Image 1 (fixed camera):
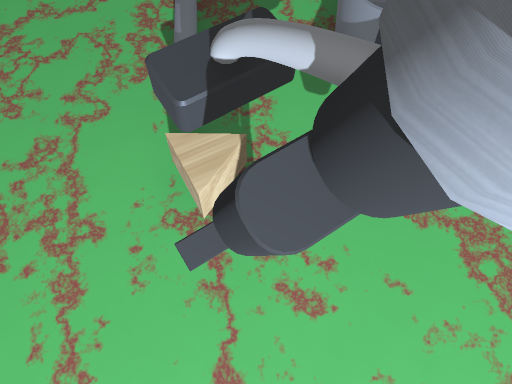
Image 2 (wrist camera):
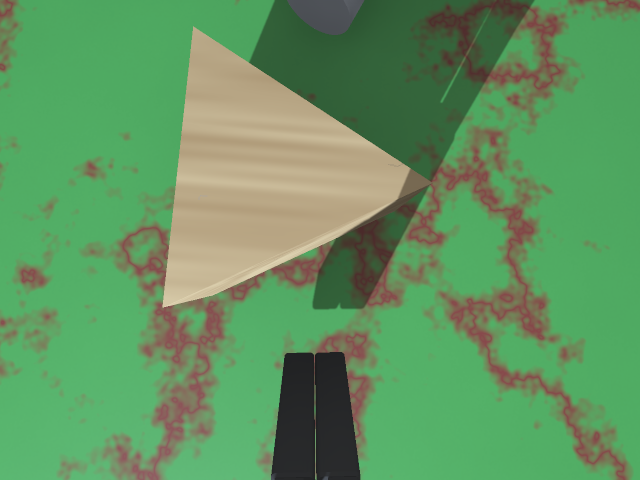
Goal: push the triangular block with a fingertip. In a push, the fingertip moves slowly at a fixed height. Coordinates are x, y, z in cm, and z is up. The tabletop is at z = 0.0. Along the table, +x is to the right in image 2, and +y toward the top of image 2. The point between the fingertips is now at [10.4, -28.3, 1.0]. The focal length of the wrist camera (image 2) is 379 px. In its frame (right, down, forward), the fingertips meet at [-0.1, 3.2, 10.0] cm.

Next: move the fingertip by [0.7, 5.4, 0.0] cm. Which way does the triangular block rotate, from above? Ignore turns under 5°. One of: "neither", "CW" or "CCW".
CCW

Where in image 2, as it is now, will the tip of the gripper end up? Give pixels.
[341, 162]

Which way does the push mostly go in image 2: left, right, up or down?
up

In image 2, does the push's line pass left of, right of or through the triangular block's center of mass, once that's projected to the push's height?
Right of it
